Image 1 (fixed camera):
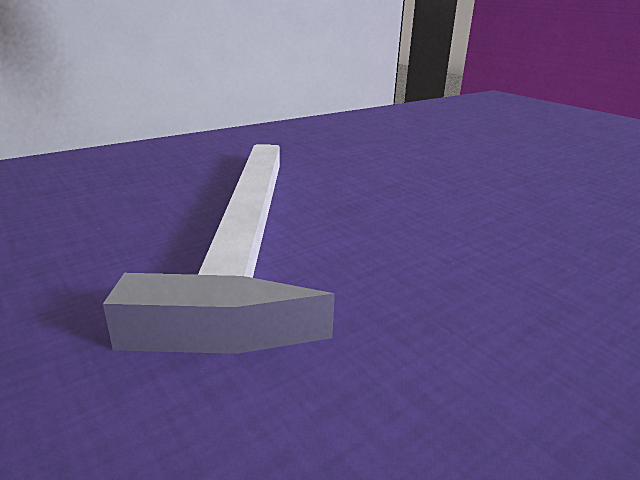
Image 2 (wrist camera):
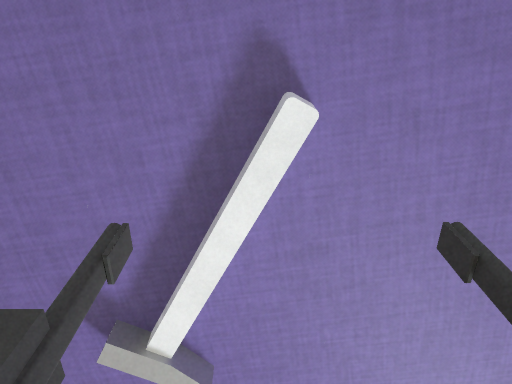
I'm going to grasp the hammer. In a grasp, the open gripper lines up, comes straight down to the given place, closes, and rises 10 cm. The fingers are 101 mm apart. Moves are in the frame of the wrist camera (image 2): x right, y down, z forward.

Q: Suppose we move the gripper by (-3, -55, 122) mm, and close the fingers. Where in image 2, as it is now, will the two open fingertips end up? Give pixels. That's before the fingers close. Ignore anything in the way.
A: (190, 131) and (342, 131)

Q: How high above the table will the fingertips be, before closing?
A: 9 mm

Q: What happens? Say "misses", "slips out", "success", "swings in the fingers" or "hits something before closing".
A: swings in the fingers
